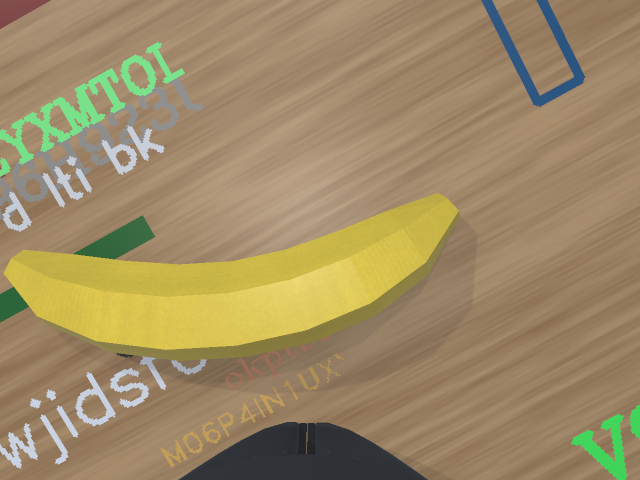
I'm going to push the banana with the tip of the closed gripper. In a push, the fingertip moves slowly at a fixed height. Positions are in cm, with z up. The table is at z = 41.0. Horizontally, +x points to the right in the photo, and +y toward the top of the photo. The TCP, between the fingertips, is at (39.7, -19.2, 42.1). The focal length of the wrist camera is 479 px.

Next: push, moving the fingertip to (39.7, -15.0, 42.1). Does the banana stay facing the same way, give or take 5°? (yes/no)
no

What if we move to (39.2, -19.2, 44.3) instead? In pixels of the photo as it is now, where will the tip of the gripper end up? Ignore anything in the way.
(284, 476)
